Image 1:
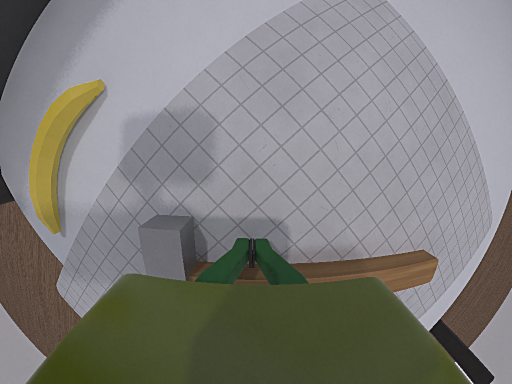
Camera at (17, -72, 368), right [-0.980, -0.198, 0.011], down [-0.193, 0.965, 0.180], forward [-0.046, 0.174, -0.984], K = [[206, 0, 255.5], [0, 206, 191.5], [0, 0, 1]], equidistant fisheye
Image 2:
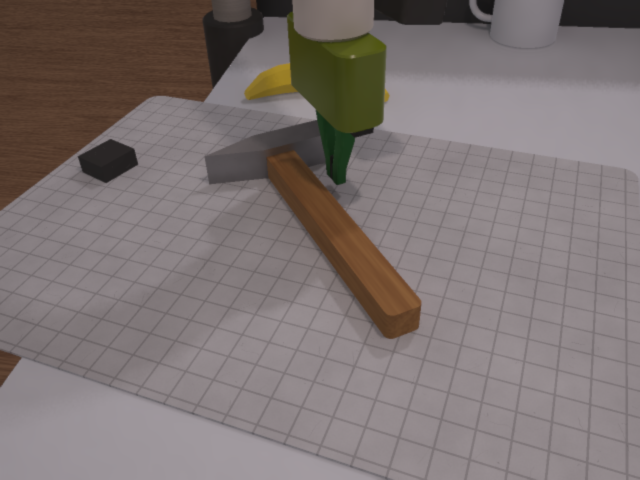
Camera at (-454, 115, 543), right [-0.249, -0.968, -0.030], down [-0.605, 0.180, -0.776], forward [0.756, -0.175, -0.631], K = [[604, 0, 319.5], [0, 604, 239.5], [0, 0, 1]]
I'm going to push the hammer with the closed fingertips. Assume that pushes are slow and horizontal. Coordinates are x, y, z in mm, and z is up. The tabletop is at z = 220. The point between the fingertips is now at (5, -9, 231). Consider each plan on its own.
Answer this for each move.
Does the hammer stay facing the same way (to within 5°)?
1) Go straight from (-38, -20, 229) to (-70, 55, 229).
No
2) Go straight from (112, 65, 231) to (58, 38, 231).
Yes
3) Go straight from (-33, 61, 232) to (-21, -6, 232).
No
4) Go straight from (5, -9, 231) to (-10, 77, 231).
No
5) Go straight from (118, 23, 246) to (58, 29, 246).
Yes
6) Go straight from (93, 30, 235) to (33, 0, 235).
No
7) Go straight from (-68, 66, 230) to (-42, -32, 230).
No
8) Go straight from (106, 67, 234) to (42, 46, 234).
No
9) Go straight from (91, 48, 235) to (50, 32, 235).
Yes
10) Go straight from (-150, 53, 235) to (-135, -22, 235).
No
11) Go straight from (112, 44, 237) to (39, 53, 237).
No
